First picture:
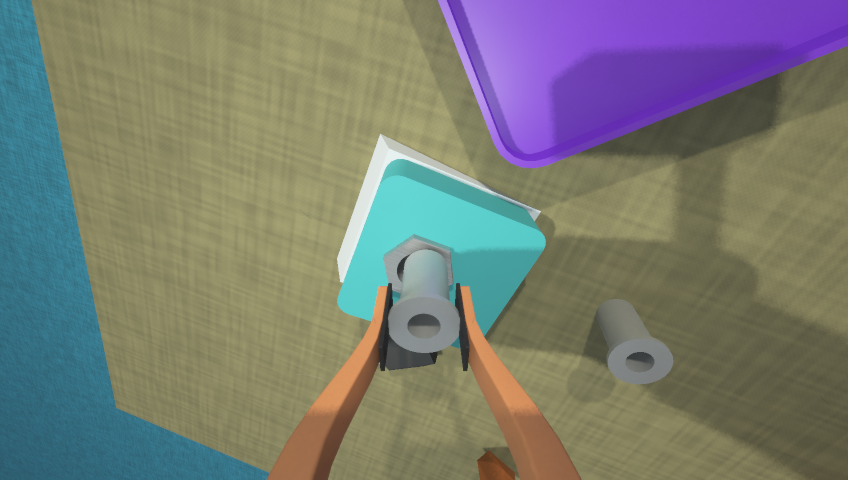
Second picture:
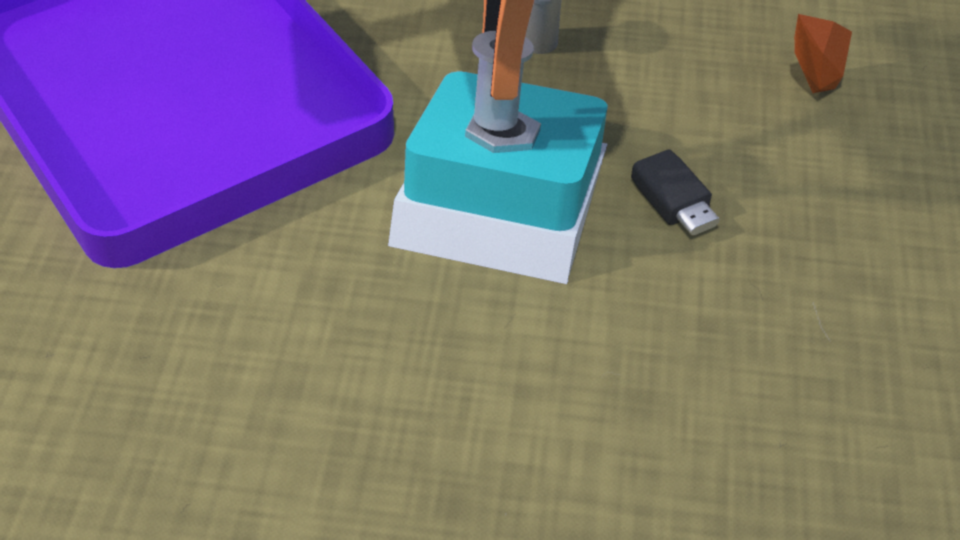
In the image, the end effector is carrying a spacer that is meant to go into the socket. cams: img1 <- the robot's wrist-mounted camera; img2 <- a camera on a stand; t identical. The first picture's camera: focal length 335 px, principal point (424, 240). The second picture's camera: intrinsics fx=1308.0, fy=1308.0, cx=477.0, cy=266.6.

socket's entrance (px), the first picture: (419, 271)
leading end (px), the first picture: (425, 268)
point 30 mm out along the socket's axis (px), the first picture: (417, 325)
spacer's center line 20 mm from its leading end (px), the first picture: (424, 301)
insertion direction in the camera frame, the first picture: [0.00, -0.48, 0.88]
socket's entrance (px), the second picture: (503, 125)
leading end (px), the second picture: (495, 118)
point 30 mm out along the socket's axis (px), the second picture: (510, 55)
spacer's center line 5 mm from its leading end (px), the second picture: (496, 107)
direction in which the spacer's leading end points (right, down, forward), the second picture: [-0.08, 0.78, 0.62]
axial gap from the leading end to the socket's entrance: 0.0017 m
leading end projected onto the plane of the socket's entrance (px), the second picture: (495, 122)
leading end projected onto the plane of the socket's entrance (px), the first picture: (425, 265)

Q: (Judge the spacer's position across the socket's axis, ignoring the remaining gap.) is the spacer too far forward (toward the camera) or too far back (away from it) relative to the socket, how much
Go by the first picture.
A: too far forward, 2.8 mm

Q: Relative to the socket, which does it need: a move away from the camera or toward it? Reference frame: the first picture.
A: away

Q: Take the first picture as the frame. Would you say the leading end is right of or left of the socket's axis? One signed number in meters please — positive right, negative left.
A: 0.0026

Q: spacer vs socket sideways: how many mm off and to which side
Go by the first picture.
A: 2.6 mm, right

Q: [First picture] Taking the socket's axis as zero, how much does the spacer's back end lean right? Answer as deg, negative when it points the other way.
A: -1

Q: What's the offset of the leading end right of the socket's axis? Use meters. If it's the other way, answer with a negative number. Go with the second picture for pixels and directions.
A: -0.0033

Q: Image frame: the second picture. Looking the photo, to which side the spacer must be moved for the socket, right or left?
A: Right
